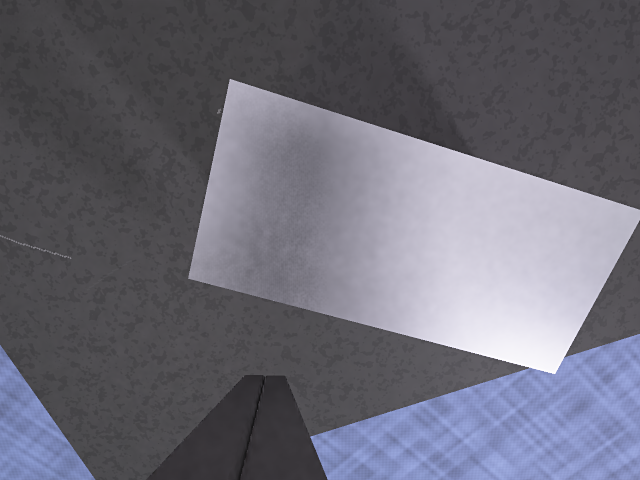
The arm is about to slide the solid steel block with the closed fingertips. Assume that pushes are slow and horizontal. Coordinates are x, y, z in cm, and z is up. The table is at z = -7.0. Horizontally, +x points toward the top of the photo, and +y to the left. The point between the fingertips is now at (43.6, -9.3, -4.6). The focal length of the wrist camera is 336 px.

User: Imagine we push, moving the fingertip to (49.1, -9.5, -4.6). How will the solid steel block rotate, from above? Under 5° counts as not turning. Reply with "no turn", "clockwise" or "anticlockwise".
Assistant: clockwise

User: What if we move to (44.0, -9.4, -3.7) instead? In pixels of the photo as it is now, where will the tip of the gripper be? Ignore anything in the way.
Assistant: (260, 396)

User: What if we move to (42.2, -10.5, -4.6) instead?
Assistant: (313, 427)
